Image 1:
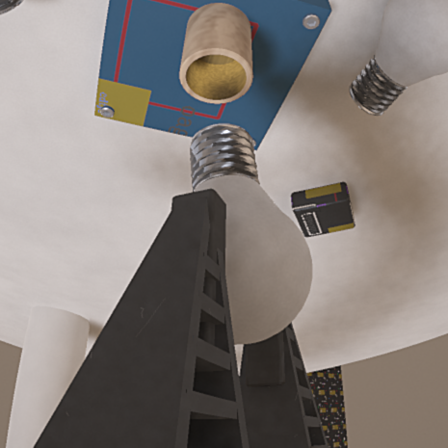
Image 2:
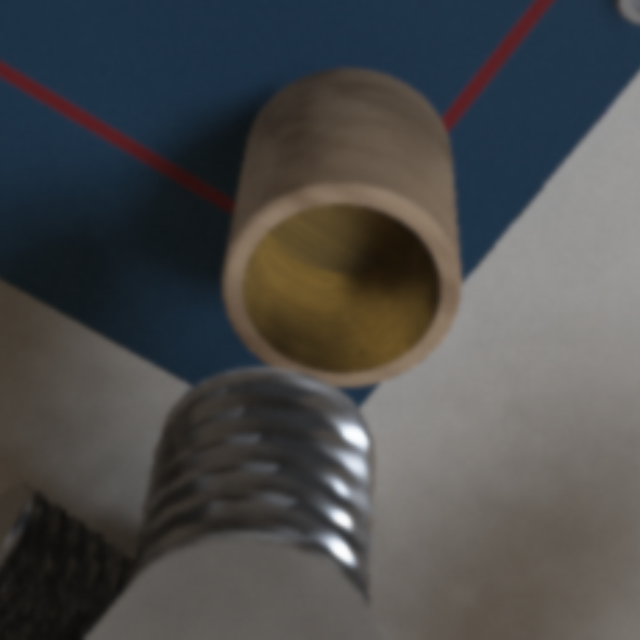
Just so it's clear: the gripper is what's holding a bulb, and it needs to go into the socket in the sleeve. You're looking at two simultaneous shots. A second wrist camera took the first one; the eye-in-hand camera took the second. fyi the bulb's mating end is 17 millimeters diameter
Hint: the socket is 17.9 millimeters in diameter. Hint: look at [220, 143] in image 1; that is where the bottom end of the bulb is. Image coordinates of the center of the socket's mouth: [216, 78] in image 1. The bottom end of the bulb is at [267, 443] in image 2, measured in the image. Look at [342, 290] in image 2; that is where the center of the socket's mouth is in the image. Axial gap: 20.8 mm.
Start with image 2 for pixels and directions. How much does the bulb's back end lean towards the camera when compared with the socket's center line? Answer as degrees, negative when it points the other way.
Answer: -7
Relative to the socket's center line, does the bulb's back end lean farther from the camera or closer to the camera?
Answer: farther
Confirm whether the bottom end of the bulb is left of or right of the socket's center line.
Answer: left
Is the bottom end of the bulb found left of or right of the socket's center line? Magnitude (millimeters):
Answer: left, 5.1 mm
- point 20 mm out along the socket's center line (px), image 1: [213, 129]
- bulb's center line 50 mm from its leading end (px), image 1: [243, 327]
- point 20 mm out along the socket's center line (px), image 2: [334, 433]
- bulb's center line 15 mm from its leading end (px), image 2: [248, 604]
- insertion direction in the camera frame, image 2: [-0.03, -0.37, 0.93]
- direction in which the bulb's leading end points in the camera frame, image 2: [-0.01, -0.47, 0.88]
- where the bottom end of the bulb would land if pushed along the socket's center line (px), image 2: [284, 294]
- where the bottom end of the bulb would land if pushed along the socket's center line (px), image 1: [222, 90]
